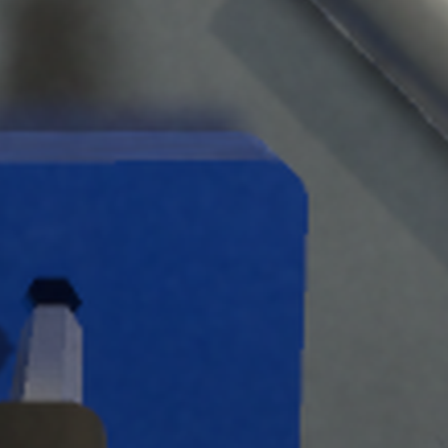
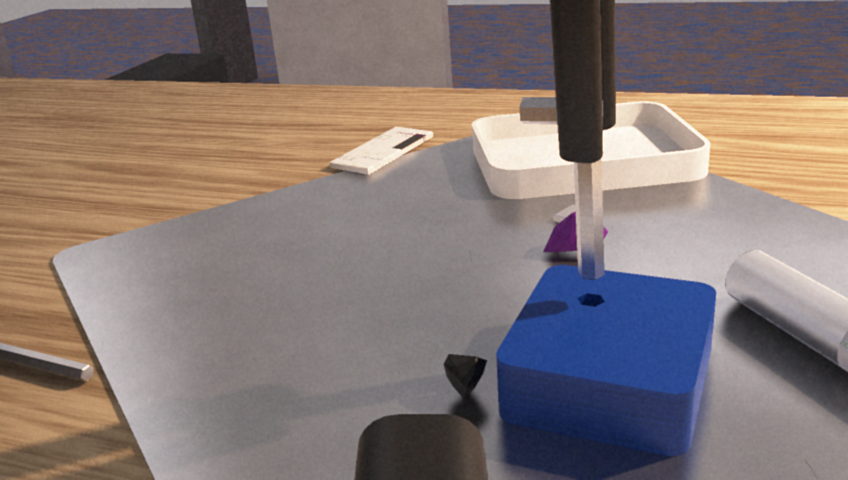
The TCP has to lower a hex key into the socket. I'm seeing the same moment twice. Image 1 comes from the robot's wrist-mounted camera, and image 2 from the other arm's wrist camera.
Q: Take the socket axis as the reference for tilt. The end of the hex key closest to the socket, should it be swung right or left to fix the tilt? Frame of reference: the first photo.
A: It should be swung left.
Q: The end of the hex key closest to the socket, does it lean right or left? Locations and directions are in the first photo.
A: It leans right.
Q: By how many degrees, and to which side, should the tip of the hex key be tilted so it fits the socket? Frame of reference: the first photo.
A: 3° to the left
